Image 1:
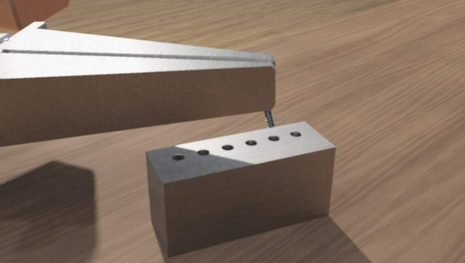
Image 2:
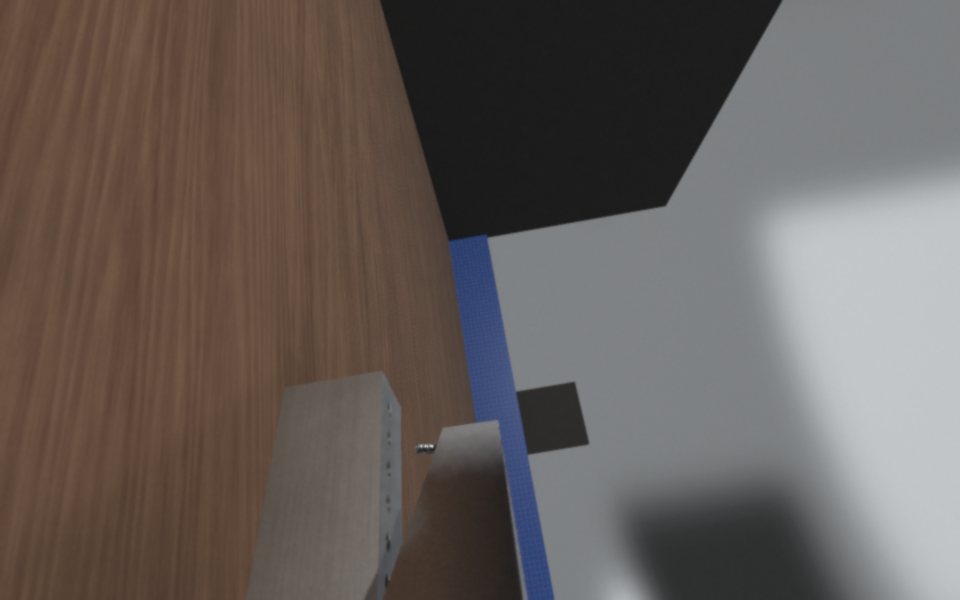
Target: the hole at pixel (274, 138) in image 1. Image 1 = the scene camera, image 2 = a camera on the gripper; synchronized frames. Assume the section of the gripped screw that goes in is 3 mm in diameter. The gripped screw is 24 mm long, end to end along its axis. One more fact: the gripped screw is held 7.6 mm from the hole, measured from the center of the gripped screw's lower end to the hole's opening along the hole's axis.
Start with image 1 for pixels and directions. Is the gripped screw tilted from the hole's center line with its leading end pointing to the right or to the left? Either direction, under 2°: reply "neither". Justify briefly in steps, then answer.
Leading end at [271, 126]
10 mm back along its center line: [265, 102]
If it were straight, that would be at [272, 102]
The difference has a component of 6.7 px to the left
At about 2.69 px/mm, that's 6.7 / 2.69 = 2.5 mm
Its back end leans asin(2.5 / 10) = 14° that way, so its leading end points to the right
Answer: Right
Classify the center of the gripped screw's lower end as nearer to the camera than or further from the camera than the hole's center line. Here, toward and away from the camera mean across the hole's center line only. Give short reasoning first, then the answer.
Image 1: leading end at [271, 126], hole at [274, 138]
Image 2: leading end at [416, 449], hole at [389, 437]
Let g be the gap along the axis, d the offset away from image 1's camera, and s the offset to the right in image 1
s ≈ -1.2 mm
In image 1 it looks 4.5 mm out along the axis: 0.89 g + 0.46 d = 4.5
In image 2 it looks 4.7 mm across the axis (down is positive): -0.82 d - 0.57 s = 4.7
Solving: g = 7.6 mm, d = -4.9 mm
Answer: Nearer
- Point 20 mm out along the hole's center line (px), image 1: [276, 91]
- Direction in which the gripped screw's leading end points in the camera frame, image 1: [0.25, 0.88, 0.42]
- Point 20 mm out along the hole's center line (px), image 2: [452, 426]
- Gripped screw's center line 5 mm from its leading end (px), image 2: [431, 449]
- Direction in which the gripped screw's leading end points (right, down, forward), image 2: [-0.96, 0.09, 0.26]
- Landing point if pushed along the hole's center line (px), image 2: [392, 453]
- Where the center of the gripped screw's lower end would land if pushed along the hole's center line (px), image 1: [270, 144]
